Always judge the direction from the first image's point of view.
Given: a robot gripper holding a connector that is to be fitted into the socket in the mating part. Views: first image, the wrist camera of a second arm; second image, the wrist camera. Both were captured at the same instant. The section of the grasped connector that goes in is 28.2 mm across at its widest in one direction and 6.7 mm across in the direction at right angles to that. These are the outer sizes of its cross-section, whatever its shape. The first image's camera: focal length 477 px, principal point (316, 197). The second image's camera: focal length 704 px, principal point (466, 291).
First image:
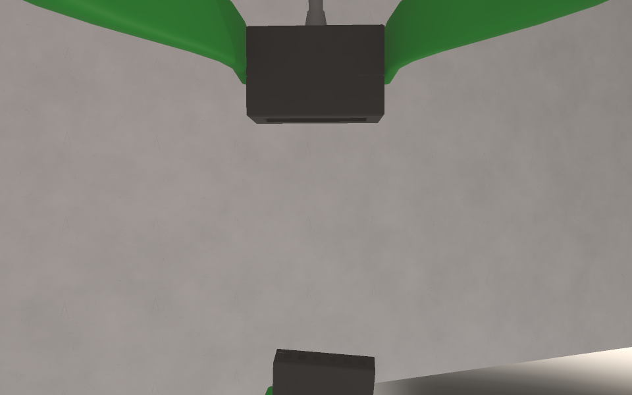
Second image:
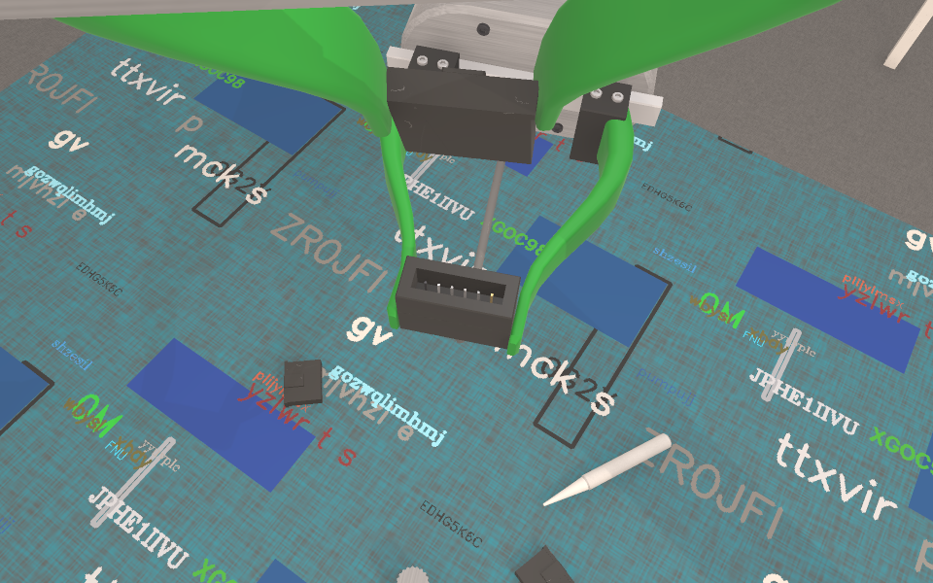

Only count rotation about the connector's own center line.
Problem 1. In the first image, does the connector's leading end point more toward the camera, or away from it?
Toward

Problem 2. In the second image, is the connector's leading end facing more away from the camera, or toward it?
Away

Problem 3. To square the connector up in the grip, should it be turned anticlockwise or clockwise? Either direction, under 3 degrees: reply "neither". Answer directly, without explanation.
Clockwise

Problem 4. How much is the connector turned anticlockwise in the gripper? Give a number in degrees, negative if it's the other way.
10.8
